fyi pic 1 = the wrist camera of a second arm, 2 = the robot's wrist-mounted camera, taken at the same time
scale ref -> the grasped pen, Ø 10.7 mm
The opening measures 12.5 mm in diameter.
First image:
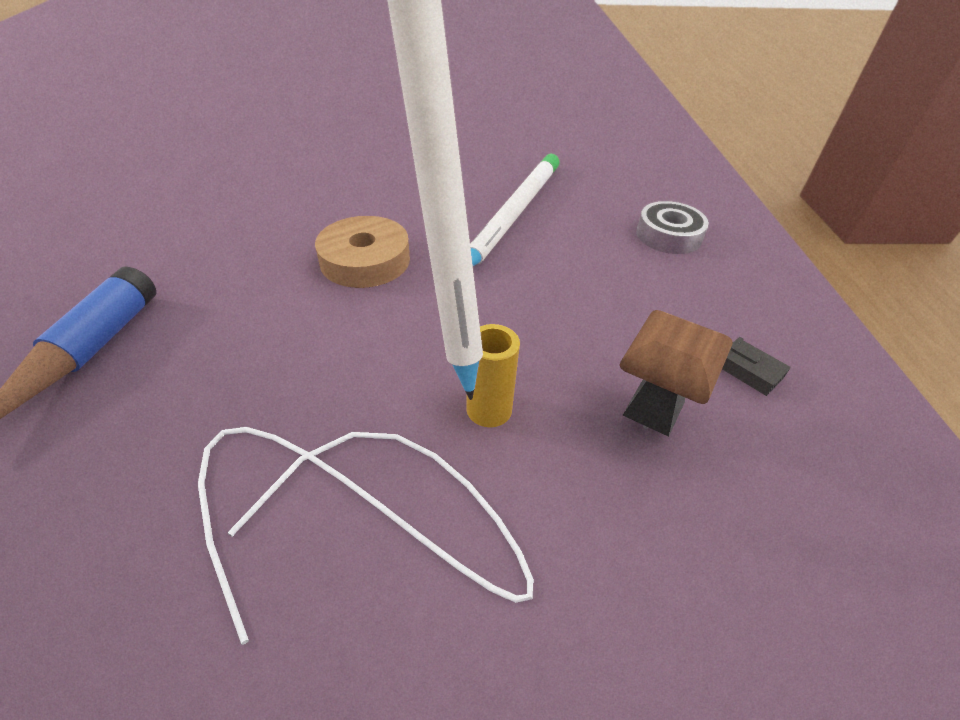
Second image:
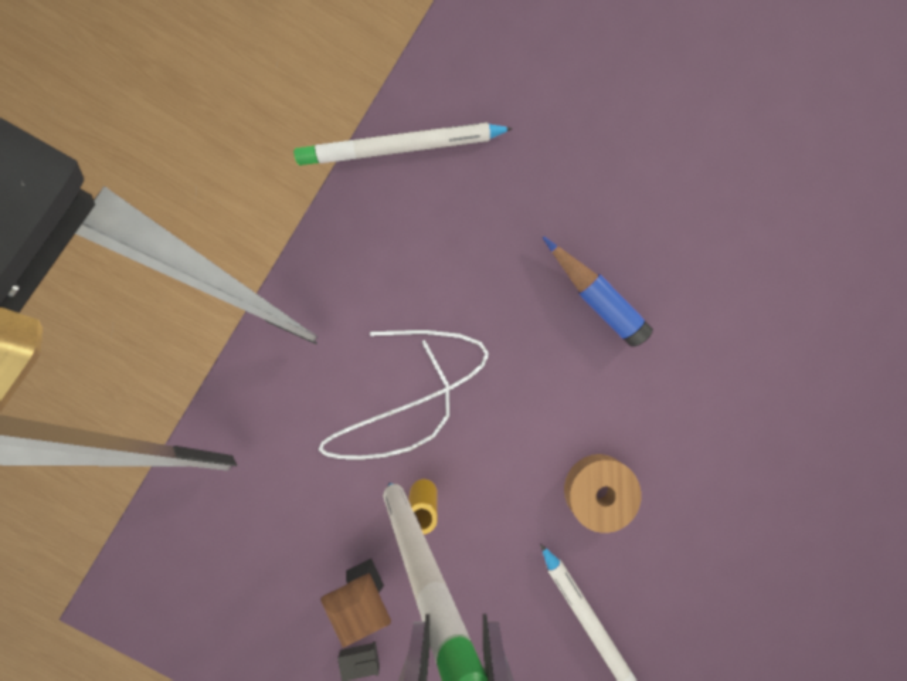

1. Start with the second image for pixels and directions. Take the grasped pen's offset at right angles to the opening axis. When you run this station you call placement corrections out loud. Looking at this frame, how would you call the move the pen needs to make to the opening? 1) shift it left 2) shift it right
2
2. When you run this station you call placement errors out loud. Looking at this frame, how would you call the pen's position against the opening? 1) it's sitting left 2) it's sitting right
1
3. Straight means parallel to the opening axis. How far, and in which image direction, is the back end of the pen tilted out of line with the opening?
14° to the right
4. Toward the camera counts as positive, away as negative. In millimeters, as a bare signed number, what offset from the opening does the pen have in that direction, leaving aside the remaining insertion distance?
18
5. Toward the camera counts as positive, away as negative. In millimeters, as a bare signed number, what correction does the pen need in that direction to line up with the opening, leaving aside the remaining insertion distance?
-18
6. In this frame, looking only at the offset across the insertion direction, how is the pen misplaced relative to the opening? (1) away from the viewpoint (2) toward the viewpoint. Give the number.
2
